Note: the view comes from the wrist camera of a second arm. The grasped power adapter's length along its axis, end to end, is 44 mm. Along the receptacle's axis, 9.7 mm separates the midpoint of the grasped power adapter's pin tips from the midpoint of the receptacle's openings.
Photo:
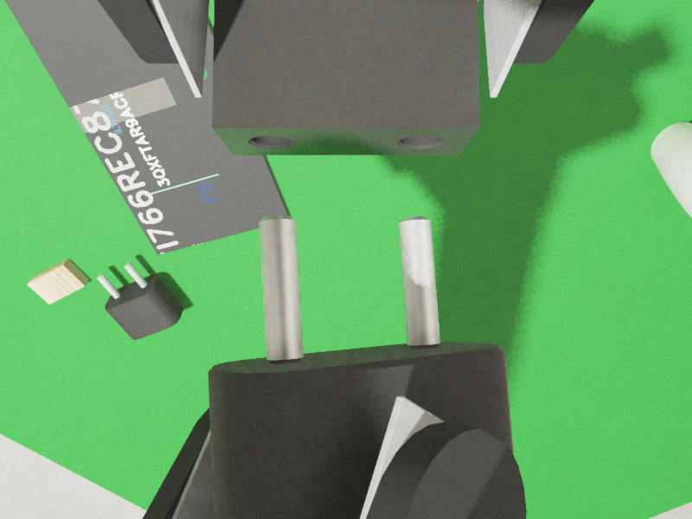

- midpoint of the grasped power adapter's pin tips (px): (349, 218)
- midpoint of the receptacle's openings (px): (346, 142)
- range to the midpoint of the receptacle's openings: 7.4 cm
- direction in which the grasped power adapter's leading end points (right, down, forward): [-0.07, -0.99, 0.08]
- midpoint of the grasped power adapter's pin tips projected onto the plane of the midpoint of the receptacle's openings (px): (349, 142)

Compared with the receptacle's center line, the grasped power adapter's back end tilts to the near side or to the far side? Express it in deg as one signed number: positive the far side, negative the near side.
0

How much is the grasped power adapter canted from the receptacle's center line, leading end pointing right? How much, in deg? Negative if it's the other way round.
-4

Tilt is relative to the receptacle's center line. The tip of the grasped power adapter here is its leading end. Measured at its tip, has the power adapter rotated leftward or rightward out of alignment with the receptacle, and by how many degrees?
Leftward, 4°

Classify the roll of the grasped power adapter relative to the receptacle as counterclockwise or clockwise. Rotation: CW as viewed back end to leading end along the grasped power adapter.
clockwise

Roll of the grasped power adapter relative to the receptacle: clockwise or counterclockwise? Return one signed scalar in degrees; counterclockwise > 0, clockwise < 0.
-24

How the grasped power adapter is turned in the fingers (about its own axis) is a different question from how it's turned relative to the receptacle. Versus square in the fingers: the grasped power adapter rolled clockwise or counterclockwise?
counterclockwise
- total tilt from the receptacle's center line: 4°
